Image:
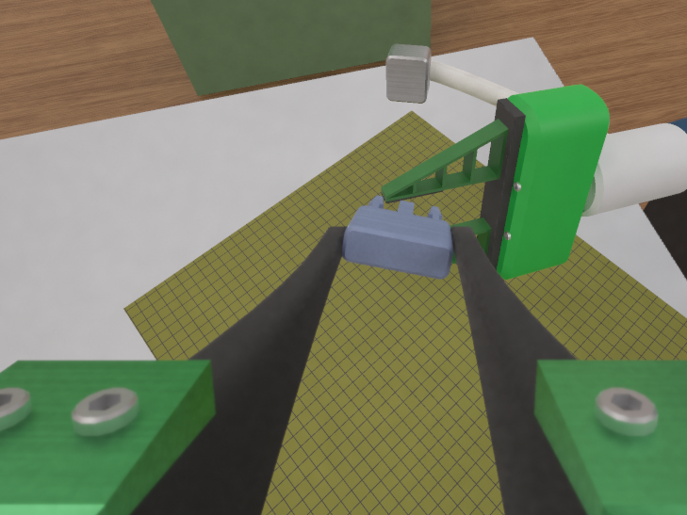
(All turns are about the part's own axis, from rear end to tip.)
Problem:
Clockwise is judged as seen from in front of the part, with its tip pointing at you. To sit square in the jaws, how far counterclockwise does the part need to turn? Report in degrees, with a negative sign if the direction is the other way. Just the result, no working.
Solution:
-11

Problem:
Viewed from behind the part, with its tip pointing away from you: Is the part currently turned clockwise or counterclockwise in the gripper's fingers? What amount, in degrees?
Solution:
clockwise, 11°

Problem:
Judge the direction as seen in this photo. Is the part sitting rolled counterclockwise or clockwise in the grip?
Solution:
clockwise
